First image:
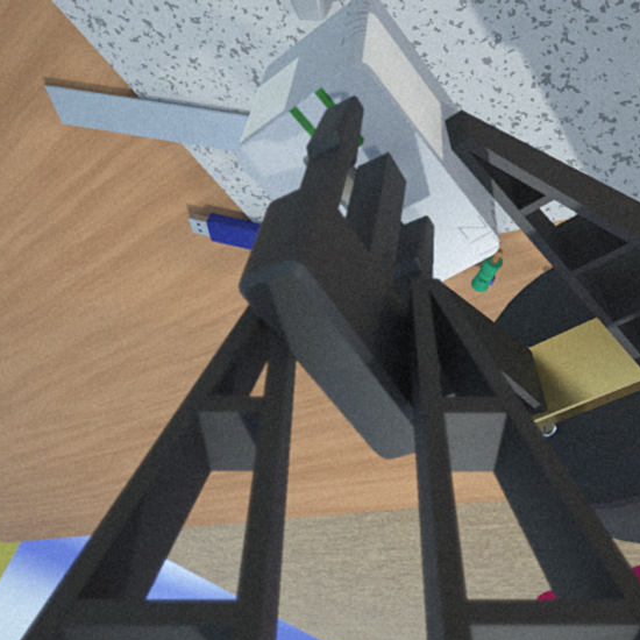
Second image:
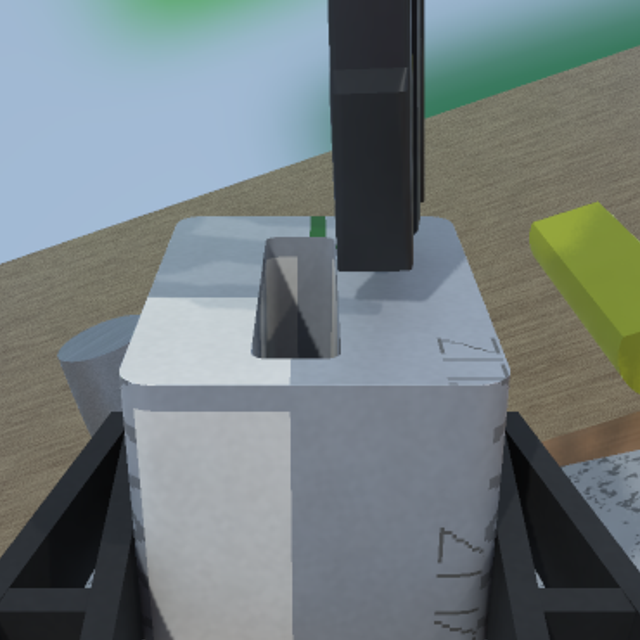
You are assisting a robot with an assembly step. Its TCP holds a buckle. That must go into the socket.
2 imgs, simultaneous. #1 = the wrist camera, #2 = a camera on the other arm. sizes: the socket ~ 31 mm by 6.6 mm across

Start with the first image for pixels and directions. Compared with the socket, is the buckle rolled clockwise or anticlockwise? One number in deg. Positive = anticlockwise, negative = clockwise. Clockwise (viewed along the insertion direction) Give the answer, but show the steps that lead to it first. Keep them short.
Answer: Across its leading end, its midline runs from (367, 179) to (398, 165)
Matched to the socket, that would run from (368, 180) to (396, 163)
So it's rolled about 7° clockwise
Answer: -7

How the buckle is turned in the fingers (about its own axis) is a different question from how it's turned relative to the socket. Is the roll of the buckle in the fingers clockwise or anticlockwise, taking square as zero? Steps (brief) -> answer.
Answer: Across its leading end, its midline runs from (367, 179) to (398, 165)
Square in the fingers, that would run from (364, 170) to (400, 173)
So it's rolled about 31° anticlockwise
Answer: Anticlockwise

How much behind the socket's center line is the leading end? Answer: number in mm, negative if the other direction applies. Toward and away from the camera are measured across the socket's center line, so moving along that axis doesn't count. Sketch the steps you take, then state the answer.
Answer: The first image: leading end at (382, 172), socket at (371, 212)
The second image: leading end at (386, 229), socket at (298, 289)
Let g be the gap along the axis, d the offset away from the first image's camera, and s the offset to the right in the first image
s ≈ 1.4 mm
In the first image it looks -6.7 mm out along the axis: 0.57 g + 0.82 d - 0.01 s = -6.7
In the second image it looks 5.2 mm out along the axis: 0.95 g - 0.24 d - 0.21 s = 5.2
Solving: g = 3.2 mm, d = -10.4 mm
Answer: -10.4

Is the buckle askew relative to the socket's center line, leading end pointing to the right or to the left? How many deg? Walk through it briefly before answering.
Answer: Leading end at (382, 172)
30 mm back along its center line: (360, 288)
If it were straight, that would be at (374, 290)
The difference has a component of 14.1 px to the left
At about 7.39 px/mm, that's 14.1 / 7.39 = 1.9 mm
Its rear end leans asin(1.9 / 30) = 4° that way, so its leading end points to the right
Answer: Right, 4°
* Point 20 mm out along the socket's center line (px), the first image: (365, 285)
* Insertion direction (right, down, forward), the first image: [0.06, -0.69, 0.72]
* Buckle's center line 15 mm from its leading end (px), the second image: (382, 48)
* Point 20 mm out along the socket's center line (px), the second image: (296, 35)
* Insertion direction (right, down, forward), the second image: [0.00, 0.87, 0.49]
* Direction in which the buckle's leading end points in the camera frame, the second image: [0.05, 0.89, 0.45]
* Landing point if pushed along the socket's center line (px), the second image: (385, 264)
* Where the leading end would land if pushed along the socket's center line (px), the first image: (383, 162)

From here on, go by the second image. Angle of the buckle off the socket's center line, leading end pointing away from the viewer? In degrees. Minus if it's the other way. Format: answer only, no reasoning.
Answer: -2
